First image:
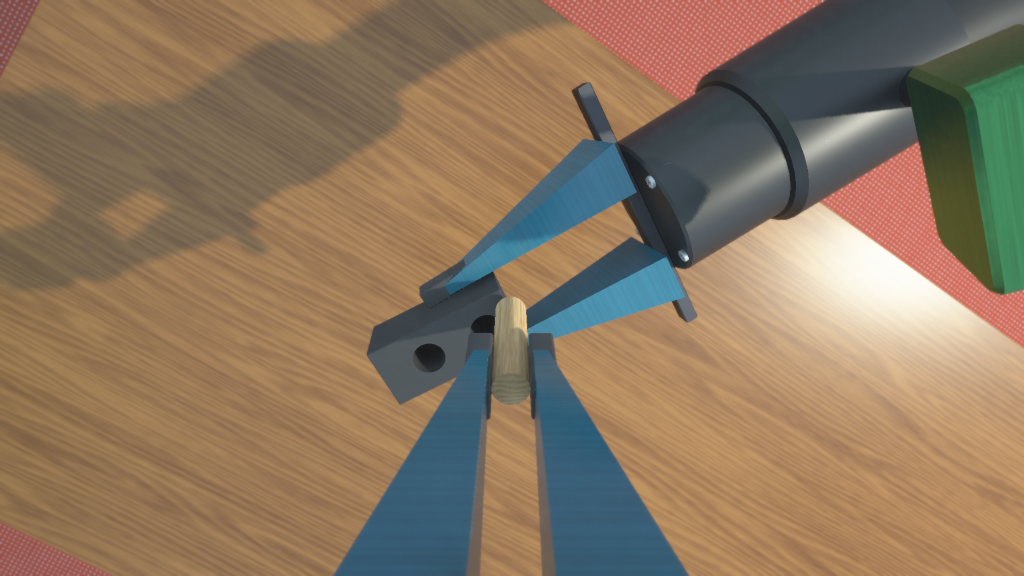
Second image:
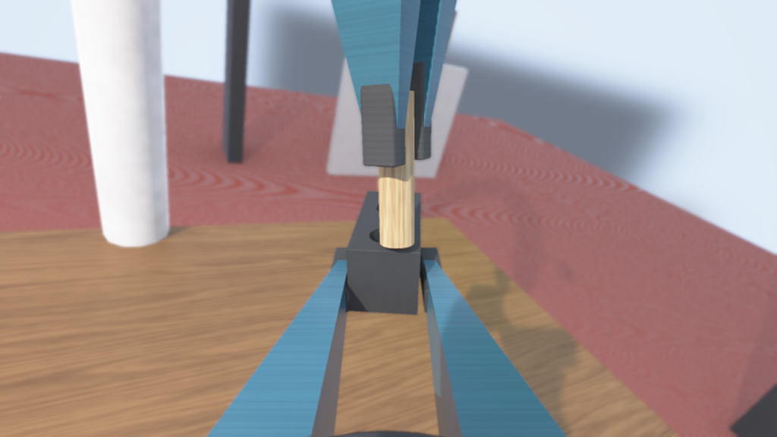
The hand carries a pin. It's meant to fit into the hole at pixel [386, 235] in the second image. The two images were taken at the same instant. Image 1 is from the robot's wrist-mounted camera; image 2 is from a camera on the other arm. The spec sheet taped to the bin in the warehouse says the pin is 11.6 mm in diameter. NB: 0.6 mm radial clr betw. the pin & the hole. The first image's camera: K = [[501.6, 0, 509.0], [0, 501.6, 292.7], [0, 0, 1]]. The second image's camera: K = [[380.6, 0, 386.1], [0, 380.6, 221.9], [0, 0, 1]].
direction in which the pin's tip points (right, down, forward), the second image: [0.02, 0.96, 0.26]
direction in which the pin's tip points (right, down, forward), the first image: [0.00, -0.45, 0.89]
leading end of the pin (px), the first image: (510, 310)
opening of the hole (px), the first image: (486, 329)
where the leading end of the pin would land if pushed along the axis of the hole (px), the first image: (509, 306)
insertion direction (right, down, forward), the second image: [0.00, 0.90, 0.43]
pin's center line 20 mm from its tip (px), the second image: (396, 184)
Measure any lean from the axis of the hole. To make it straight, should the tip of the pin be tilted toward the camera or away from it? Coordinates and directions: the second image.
The tip should be tilted 10° away from the camera.
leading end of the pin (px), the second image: (397, 242)
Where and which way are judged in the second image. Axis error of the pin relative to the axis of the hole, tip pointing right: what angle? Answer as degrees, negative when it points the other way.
+1
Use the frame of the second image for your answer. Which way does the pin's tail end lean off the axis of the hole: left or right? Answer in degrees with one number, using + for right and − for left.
-1
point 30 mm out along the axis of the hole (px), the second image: (386, 157)
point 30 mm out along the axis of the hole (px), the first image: (495, 366)
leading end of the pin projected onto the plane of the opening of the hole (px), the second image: (397, 252)
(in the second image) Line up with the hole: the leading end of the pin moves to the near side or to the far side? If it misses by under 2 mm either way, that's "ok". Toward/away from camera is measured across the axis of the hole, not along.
far side
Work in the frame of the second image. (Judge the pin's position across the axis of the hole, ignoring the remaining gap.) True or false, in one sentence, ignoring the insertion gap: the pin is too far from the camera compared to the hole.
False, it is not too far from the camera.
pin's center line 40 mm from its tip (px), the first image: (510, 371)
